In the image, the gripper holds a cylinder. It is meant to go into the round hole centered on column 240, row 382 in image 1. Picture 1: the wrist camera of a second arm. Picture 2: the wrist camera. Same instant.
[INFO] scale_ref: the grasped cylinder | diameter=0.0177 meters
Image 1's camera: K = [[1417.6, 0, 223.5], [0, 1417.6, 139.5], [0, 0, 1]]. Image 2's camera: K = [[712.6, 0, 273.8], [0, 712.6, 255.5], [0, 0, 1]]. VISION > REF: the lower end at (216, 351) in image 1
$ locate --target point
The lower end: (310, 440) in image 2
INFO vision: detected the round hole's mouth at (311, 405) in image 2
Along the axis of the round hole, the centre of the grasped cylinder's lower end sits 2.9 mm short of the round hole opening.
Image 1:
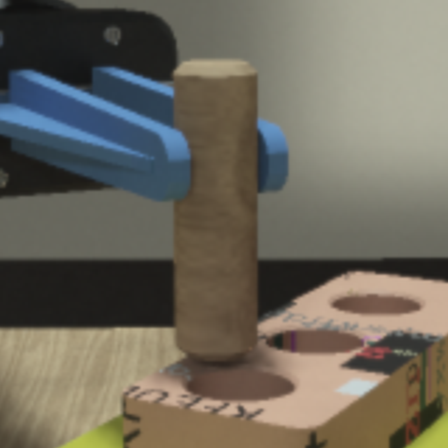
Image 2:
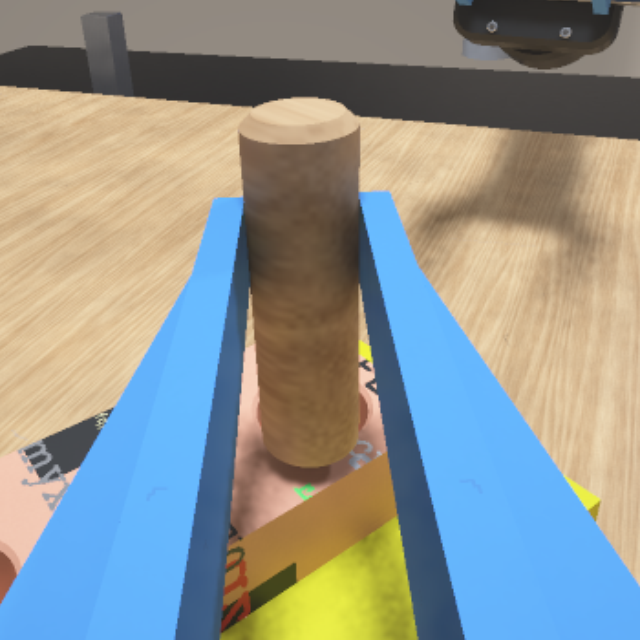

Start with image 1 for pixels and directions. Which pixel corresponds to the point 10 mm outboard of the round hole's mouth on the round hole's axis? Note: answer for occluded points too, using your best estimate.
(240, 335)

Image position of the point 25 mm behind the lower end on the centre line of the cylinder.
(215, 237)

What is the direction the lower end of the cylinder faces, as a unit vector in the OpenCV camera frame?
[0.00, 0.99, 0.15]

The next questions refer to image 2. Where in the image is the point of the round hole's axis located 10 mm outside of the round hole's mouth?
(310, 365)

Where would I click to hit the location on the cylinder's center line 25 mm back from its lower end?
(306, 327)

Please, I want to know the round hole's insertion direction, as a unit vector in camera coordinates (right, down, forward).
[0.05, 0.88, 0.47]

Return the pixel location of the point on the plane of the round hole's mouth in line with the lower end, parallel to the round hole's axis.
(311, 452)

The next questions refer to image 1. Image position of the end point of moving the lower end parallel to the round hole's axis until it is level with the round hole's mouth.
(216, 364)

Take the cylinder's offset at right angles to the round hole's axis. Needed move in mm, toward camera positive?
12.3 mm

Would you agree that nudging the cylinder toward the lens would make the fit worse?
No

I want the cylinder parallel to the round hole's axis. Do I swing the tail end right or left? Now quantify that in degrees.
0°

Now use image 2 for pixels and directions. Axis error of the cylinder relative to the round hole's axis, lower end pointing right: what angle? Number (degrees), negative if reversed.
0

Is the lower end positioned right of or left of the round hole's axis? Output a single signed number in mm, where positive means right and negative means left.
-0.5

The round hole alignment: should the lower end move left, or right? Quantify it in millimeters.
0.5 mm right

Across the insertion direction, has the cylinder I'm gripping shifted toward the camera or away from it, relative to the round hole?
It has shifted toward the camera.

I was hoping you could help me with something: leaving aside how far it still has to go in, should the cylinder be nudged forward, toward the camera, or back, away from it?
back
